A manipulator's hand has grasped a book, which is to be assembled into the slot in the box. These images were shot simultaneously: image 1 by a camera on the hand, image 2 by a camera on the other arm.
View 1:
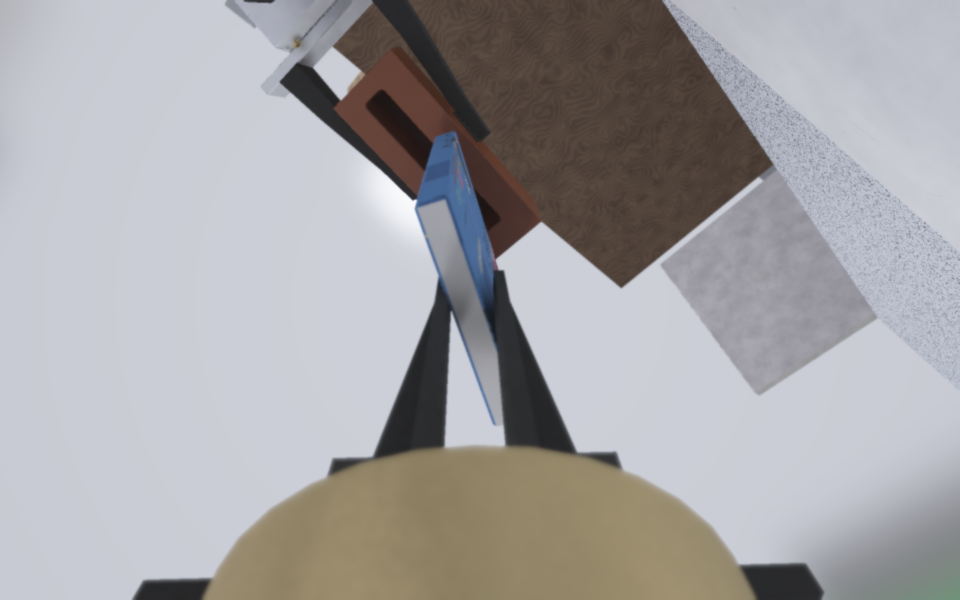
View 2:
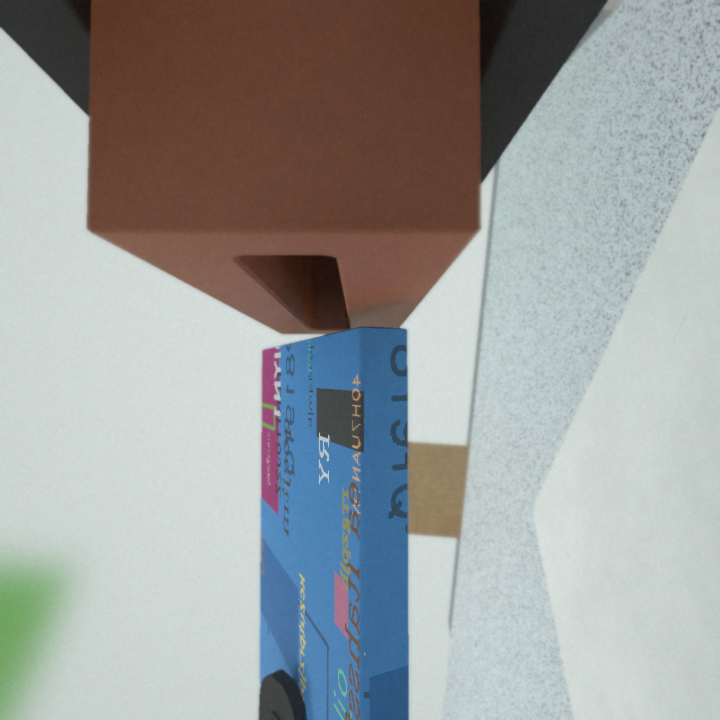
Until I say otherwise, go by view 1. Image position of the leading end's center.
(470, 215)

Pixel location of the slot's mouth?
(436, 165)

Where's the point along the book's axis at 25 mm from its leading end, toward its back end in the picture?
(471, 232)

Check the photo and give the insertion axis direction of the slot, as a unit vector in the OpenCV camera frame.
[-0.02, -0.44, 0.90]

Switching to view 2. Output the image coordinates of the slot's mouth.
(317, 309)

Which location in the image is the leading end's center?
(314, 342)

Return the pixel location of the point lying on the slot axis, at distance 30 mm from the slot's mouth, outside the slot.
(317, 456)

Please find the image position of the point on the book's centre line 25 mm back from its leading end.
(313, 435)

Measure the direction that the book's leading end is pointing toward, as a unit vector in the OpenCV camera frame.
[0.00, -1.00, 0.04]

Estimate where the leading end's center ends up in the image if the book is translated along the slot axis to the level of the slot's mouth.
(314, 325)

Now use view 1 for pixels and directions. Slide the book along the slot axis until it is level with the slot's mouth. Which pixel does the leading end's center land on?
(470, 213)

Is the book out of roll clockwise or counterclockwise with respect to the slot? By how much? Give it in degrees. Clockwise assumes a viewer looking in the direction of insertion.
clockwise, 25°

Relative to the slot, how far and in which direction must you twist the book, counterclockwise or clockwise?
Twist it 25° counterclockwise.

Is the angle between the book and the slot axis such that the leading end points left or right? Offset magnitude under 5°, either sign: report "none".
none

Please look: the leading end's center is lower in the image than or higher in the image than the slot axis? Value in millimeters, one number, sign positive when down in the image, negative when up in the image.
24

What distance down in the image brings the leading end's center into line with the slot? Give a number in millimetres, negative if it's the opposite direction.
-24

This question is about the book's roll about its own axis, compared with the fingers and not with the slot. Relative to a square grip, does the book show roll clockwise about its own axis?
no

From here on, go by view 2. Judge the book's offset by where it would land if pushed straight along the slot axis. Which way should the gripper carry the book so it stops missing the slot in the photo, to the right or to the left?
It should carry it to the right.

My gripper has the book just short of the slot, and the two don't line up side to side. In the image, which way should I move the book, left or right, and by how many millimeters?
Right, 1 mm
